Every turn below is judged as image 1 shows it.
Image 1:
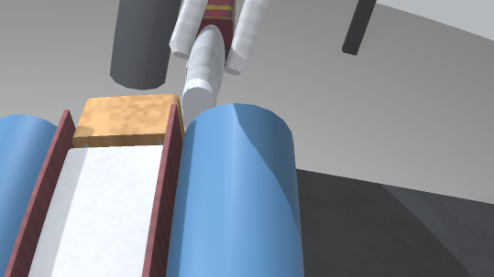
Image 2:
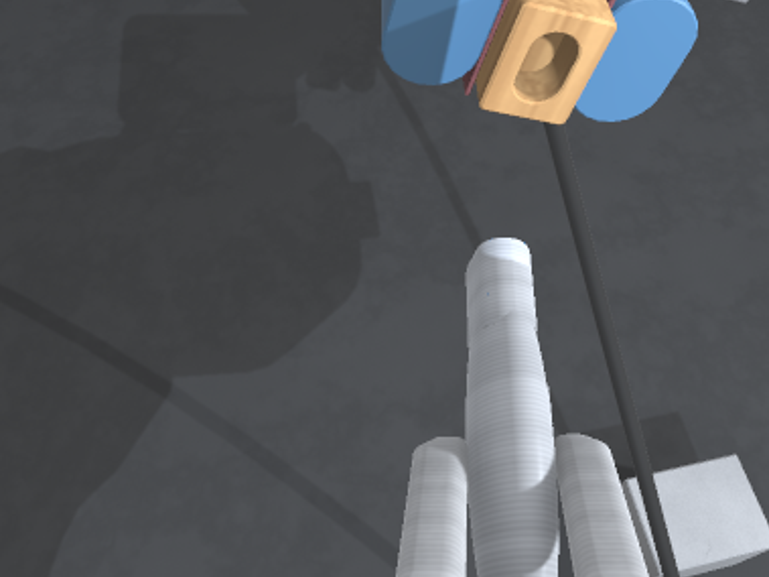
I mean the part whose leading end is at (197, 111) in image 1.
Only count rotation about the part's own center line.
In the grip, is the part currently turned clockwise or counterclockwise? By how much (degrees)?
Counterclockwise, 17.4°
